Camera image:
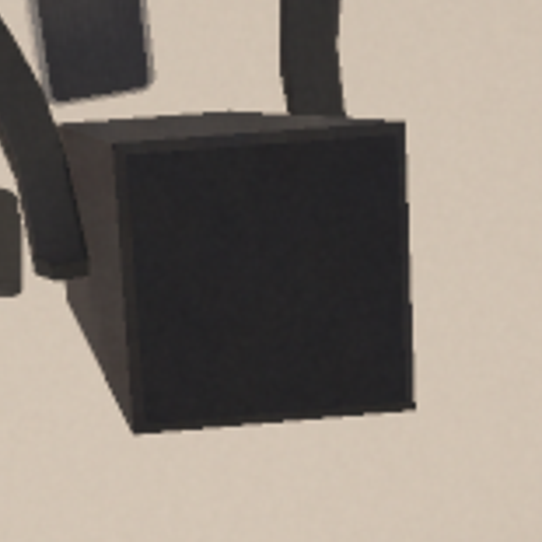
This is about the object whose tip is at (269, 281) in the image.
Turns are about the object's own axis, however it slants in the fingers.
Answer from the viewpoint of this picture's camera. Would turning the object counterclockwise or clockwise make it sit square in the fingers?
Counterclockwise
